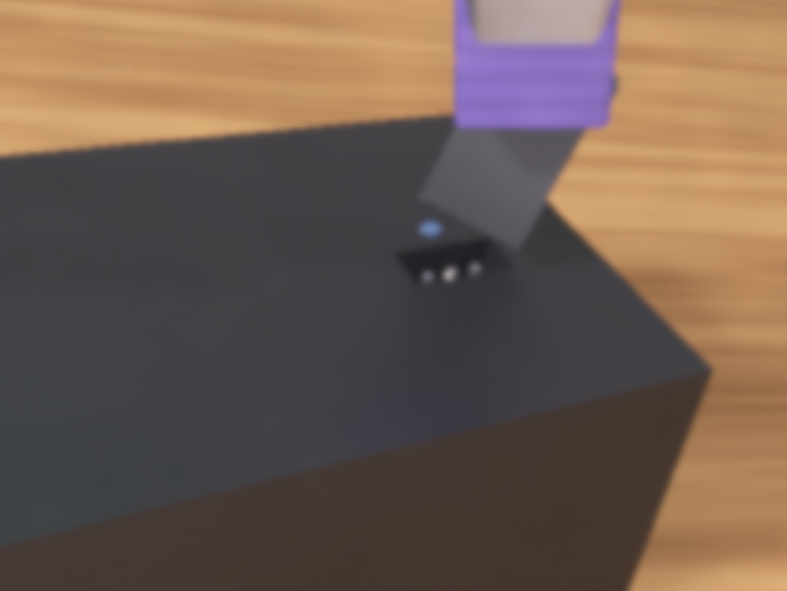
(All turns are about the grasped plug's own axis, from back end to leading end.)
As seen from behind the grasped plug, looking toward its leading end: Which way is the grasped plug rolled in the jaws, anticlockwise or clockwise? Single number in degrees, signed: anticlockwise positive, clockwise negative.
-16
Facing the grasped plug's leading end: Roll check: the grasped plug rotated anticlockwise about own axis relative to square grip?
Yes
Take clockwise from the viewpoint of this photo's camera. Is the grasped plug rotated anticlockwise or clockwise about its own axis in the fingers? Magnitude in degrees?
16° clockwise
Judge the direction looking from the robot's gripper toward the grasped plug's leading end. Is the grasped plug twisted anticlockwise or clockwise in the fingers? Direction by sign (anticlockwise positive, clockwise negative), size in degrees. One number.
-16
